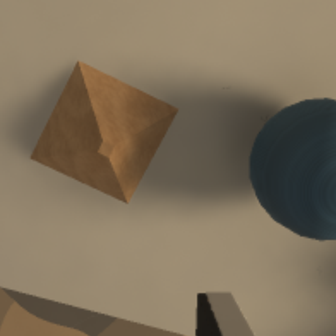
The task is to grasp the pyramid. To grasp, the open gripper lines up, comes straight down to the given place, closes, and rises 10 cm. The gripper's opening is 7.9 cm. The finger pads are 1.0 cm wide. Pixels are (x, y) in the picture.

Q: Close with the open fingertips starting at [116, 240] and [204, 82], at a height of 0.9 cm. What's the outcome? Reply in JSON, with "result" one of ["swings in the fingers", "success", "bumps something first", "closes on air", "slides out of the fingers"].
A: {"result": "closes on air"}
